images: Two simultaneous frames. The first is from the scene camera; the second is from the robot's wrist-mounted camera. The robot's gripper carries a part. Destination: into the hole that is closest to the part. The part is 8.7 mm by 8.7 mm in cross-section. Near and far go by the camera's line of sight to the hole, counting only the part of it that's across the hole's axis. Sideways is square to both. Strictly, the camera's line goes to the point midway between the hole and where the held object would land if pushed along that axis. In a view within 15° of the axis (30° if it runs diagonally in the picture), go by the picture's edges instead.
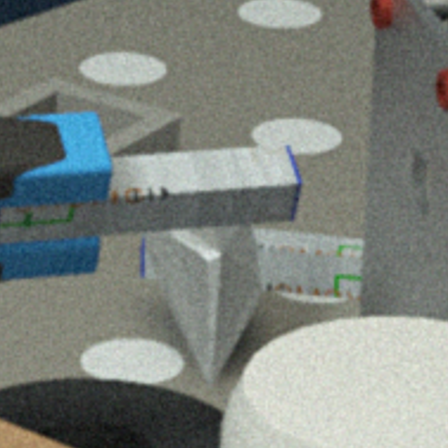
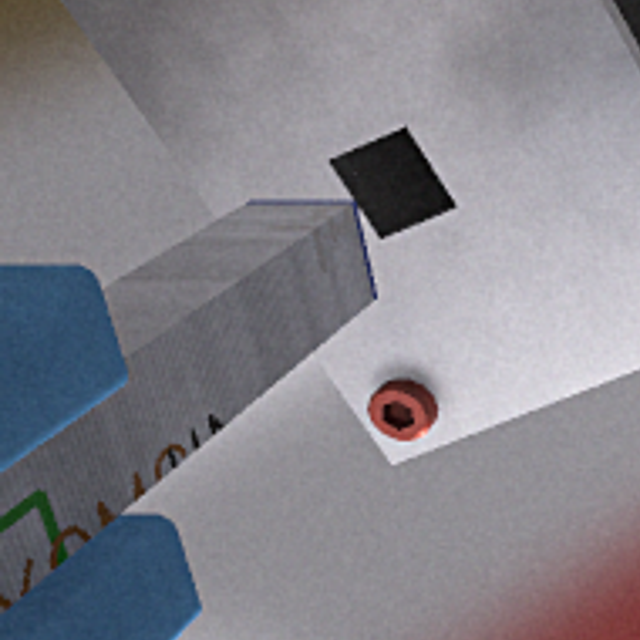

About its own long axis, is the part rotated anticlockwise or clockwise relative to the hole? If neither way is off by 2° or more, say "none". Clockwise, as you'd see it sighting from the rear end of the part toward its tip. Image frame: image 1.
clockwise
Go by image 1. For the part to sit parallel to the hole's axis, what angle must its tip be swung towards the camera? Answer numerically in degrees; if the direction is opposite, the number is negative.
0
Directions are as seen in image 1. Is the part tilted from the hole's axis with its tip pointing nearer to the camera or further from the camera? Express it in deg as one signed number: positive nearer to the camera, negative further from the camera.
0
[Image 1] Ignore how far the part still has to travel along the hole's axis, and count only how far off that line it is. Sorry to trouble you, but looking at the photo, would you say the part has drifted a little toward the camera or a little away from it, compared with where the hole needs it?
away
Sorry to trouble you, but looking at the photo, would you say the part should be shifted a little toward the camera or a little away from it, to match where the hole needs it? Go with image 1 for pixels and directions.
toward
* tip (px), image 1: (291, 182)
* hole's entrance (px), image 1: (420, 183)
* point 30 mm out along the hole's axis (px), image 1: (242, 196)
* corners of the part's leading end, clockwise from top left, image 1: (289, 144), (302, 183), (294, 221), (281, 182)
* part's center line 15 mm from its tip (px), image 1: (201, 189)
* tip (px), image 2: (314, 249)
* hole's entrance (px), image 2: (393, 184)
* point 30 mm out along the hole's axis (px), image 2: (207, 313)
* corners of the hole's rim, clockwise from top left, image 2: (327, 160), (406, 126), (457, 207), (380, 239)
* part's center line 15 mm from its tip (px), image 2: (205, 327)
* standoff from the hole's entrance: 20.6 mm
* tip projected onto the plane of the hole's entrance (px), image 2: (427, 170)
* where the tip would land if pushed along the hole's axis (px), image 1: (413, 173)
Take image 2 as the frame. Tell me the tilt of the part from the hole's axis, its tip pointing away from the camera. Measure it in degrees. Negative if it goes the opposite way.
0
